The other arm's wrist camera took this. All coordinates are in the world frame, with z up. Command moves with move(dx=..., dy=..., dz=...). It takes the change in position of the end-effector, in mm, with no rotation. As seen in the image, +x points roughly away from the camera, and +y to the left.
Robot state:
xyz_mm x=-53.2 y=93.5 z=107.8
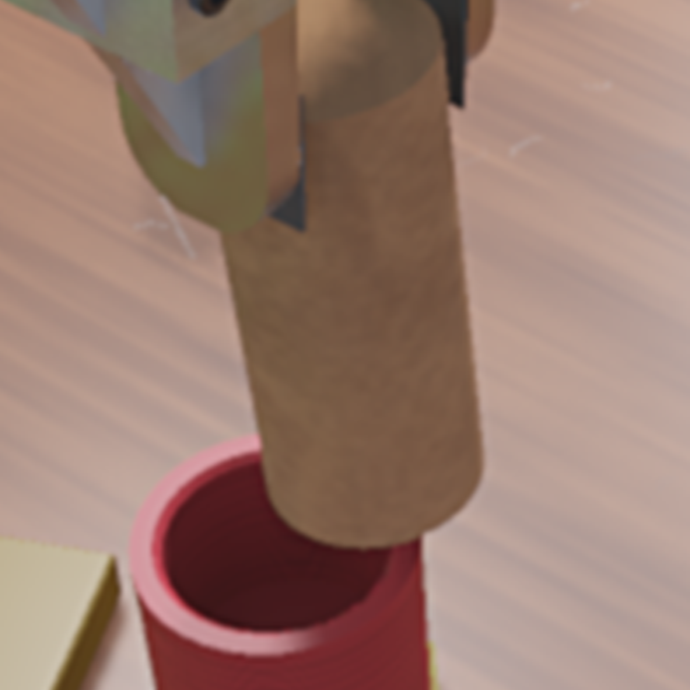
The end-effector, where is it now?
x=-53.2 y=93.5 z=107.8
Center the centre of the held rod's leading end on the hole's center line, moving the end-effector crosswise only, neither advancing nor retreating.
move(dx=-7.7, dy=12.7, dz=0.0)
